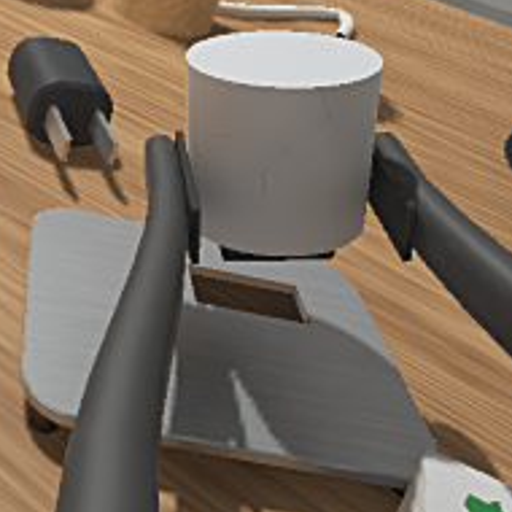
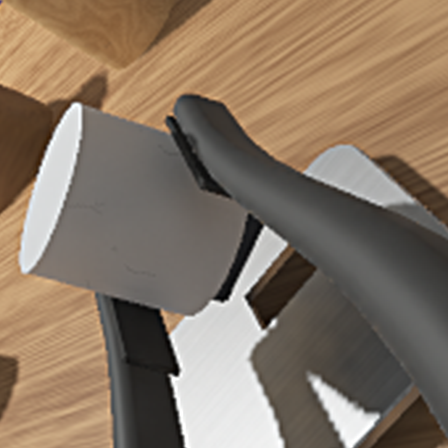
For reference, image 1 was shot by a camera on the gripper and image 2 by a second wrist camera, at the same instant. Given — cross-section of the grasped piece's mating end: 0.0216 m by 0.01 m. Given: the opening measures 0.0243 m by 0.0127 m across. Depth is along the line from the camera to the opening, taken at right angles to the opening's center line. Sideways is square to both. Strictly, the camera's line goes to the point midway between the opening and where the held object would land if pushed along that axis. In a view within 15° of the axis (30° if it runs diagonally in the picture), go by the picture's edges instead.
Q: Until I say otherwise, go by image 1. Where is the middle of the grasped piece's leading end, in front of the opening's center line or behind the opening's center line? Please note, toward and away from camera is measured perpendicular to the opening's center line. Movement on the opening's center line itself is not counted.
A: In front
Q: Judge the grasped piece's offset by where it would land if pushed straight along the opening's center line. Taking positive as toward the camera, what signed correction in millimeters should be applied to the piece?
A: -2.8 mm
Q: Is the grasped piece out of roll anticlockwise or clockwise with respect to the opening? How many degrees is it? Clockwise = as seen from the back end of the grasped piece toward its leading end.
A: Clockwise, 1 deg
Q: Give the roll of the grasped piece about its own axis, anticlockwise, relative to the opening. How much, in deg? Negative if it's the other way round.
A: -1
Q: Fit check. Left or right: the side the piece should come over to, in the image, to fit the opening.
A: Left
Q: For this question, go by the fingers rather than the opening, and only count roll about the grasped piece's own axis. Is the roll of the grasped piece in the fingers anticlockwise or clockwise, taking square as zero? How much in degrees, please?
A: 0 deg
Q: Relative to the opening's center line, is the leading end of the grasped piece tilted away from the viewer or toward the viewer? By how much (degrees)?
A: Away, 6 deg
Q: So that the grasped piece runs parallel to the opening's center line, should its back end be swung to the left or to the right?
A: Right
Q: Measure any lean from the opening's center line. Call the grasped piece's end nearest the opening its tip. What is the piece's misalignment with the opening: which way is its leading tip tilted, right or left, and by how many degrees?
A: Right, 14 degrees
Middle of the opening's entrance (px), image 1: x=247, y=293
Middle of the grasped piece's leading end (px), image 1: x=272, y=246
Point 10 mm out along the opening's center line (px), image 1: x=262, y=252
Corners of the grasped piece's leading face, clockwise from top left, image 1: x=217, y=233, x=318, y=232, x=331, y=260, x=224, y=261
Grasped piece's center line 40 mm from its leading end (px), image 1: x=283, y=58
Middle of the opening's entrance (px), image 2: x=290, y=270
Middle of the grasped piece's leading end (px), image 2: x=241, y=244
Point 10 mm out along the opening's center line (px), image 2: x=251, y=246
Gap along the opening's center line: 13.8 mm
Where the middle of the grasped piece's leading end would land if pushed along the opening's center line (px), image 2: x=296, y=278
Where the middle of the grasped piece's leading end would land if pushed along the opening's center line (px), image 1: x=251, y=303
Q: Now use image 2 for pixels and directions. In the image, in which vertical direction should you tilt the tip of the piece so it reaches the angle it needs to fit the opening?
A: Down
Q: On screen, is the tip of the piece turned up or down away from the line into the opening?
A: up
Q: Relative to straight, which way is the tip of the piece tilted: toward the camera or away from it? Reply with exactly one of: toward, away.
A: toward
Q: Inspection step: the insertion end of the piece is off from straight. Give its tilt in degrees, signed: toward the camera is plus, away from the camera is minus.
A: 4°
